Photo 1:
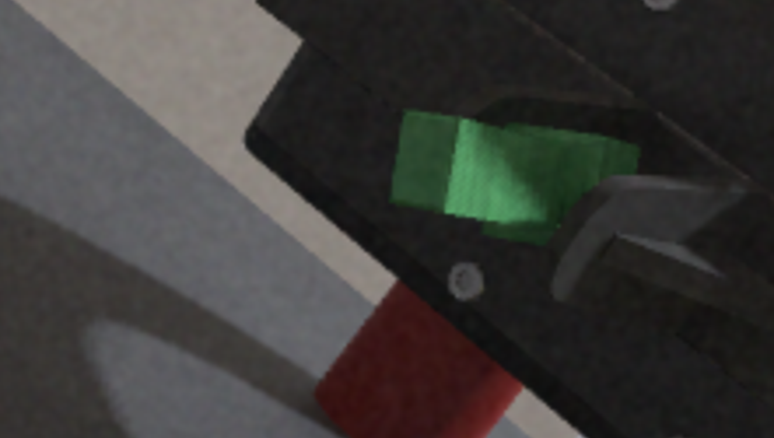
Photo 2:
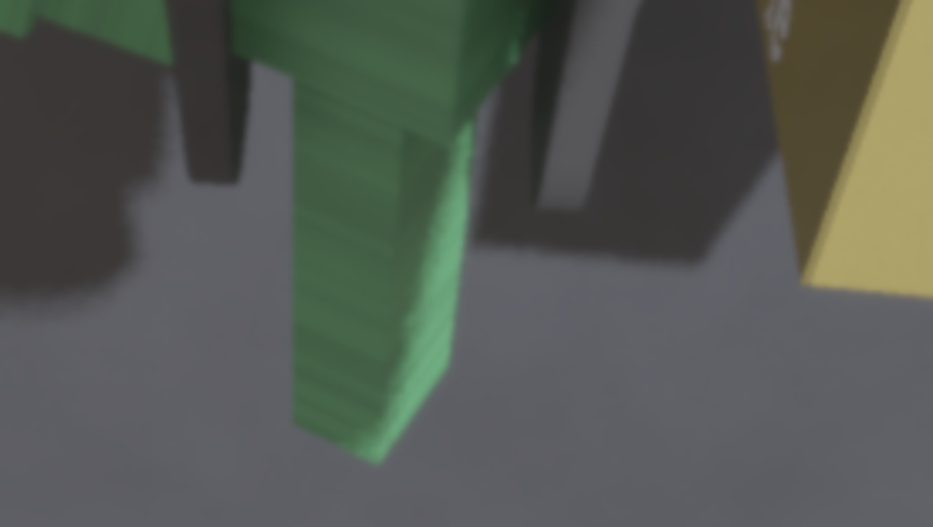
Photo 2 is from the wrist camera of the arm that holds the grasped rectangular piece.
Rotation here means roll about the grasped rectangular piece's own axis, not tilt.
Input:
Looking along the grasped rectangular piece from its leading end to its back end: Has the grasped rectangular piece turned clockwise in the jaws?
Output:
no
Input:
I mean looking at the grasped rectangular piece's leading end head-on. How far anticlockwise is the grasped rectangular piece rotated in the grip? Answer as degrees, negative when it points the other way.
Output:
26.3
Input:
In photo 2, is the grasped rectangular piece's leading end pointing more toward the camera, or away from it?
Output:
away
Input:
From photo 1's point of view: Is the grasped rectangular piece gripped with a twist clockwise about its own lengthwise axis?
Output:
no
